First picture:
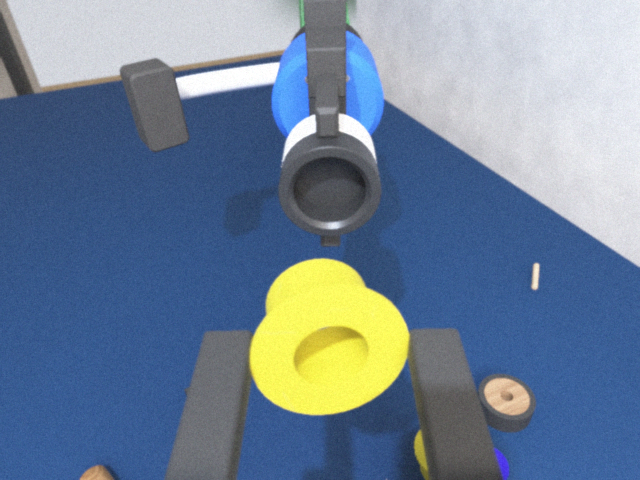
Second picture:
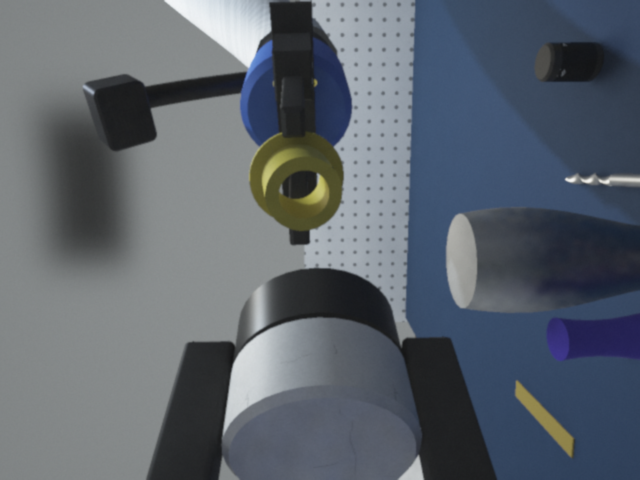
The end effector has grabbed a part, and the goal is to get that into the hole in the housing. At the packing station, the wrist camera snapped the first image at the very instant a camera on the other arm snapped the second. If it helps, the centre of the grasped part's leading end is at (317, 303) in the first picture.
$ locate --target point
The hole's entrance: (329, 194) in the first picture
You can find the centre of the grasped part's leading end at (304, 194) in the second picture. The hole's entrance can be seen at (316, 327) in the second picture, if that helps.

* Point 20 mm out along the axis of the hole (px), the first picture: (330, 220)
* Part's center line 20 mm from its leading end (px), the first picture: (328, 347)
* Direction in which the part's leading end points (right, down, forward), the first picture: [-0.16, -0.46, 0.87]
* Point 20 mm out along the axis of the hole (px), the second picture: (314, 282)
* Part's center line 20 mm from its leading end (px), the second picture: (297, 180)
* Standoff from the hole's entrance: 69 mm
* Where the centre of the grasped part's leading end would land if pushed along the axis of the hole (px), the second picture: (307, 316)
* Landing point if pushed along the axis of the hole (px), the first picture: (319, 189)
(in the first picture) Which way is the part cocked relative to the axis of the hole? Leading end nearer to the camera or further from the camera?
Further
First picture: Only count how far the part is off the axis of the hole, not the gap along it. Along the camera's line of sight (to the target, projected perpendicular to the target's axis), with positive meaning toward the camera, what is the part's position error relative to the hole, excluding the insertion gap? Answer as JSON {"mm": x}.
{"mm": 2}
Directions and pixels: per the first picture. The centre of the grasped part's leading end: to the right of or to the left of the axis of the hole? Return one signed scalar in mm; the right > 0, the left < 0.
-4
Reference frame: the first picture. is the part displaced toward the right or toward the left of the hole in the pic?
toward the left
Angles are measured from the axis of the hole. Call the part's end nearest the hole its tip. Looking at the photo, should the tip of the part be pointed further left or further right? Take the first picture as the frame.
It should be pointed further right.
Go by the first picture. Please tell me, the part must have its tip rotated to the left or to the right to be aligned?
To the right.
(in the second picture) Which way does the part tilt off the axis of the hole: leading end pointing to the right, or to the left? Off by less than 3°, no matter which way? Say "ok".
Right
